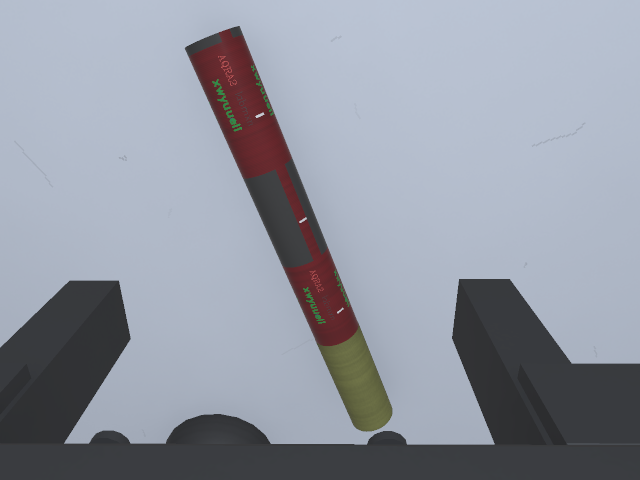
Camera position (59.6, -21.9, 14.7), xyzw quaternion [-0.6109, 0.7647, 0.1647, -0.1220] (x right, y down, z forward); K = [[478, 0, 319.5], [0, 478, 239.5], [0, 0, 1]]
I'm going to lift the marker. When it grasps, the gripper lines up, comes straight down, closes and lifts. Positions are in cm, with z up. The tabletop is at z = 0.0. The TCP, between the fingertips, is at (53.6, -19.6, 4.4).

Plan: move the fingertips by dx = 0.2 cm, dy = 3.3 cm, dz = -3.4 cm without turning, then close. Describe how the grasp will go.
A finger hits the marker on the way in.
